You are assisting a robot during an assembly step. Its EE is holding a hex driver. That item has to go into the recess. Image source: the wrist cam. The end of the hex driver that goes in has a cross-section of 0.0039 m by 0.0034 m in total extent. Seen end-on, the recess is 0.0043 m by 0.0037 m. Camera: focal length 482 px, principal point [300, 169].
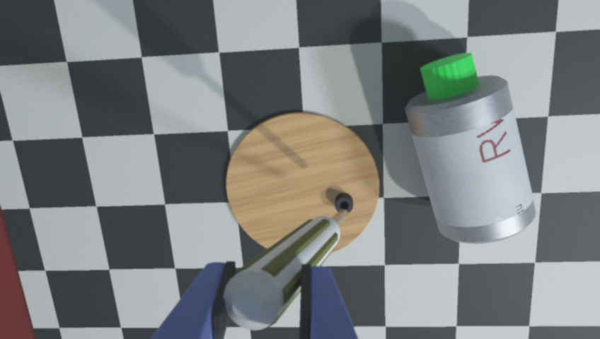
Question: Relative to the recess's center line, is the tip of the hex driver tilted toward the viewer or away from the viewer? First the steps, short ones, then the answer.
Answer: Tip at [343, 213]
50 mm back along its center line: [320, 235]
If it were straight, that would be at [343, 272]
The difference has a component of 33.5 px toward the viewer
At about 2.74 px/mm, that's 33.5 / 2.74 = 12.2 mm
Its tail end leans asin(12.2 / 50) = 14° that way, so its tip points away from the viewer
Answer: Away
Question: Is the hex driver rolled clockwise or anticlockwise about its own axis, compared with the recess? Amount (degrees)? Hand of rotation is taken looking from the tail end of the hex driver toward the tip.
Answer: Unclear from this view: somewhere between 43° clockwise and 13° clockwise. A closer look or another angle would help.
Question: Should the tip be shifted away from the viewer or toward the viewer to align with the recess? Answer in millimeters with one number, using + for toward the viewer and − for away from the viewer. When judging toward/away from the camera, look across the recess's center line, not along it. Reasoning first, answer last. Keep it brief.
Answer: Tip at [343, 213], recess at [344, 205]
Gap along the axis ≈ 15.4 mm
Pushed straight in, it lands at [343, 200]
Its miss has a component of 5.4 px toward the viewer
Scale that way ≈ 2.03 px/mm
Offset = 5.4 / 2.03 = 2.7 mm
Answer: -2.7
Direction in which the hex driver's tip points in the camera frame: [0.24, -0.06, 0.97]
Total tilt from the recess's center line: 17°
